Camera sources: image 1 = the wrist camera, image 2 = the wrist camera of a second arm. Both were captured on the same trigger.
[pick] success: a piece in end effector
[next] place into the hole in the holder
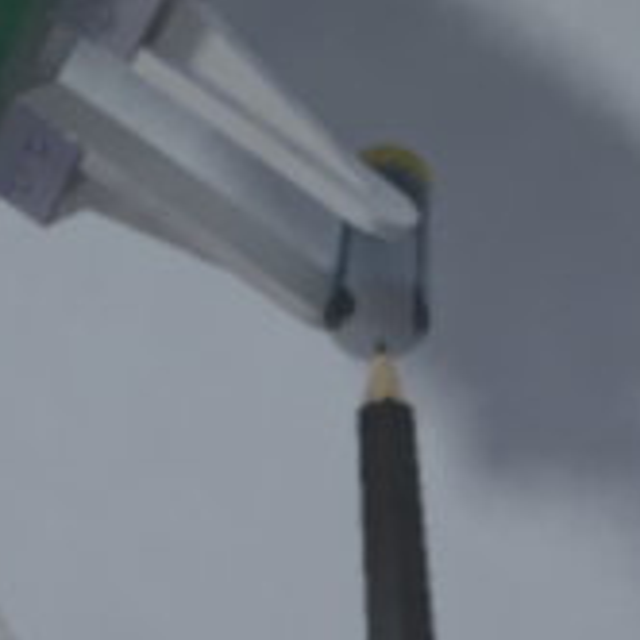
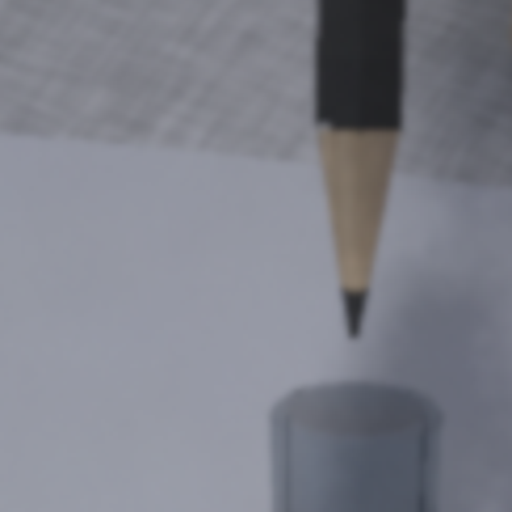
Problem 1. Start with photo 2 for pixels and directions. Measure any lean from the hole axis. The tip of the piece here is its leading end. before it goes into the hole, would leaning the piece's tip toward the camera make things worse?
yes
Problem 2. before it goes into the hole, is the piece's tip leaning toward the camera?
yes
